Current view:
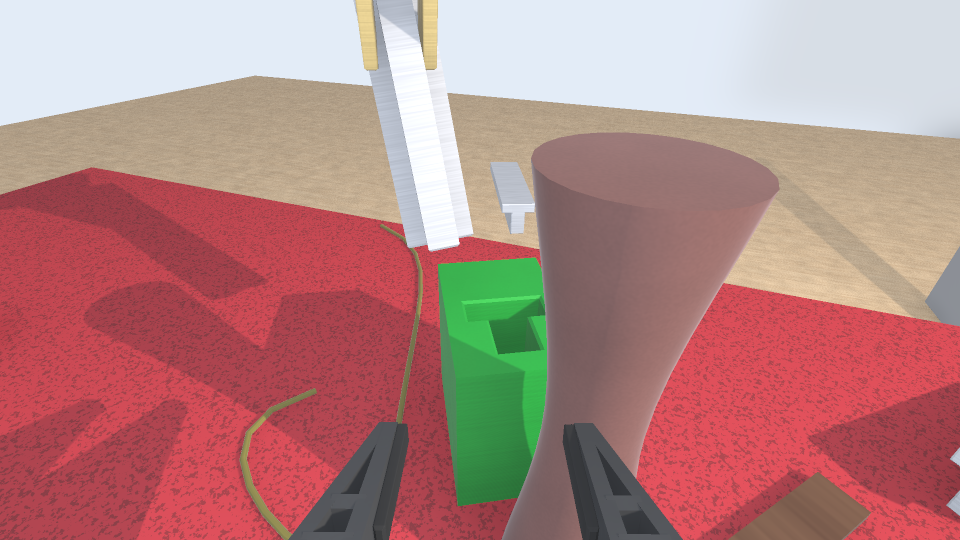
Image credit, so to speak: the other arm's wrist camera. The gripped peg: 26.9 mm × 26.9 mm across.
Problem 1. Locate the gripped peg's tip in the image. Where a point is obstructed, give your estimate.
x=442, y=244
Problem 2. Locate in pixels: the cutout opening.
x=510, y=322
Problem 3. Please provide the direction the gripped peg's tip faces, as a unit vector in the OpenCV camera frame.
[0.18, 0.96, 0.22]
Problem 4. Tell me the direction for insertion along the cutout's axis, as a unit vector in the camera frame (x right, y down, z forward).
[-0.02, 0.85, 0.52]
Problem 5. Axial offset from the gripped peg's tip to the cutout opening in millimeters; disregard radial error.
21 mm
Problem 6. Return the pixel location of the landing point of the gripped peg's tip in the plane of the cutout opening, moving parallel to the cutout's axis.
x=443, y=288
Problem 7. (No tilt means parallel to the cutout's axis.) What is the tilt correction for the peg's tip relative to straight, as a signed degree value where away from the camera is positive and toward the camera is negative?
+18.8°
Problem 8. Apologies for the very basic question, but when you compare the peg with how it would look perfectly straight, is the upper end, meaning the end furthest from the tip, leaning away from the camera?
Yes
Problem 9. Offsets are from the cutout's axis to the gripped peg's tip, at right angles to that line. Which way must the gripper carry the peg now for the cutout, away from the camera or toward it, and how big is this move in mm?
Toward the camera, 23 mm.
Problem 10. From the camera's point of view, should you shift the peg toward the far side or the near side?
The near side
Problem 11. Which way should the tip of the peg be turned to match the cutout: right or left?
Left
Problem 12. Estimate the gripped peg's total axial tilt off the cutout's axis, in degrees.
21.8°
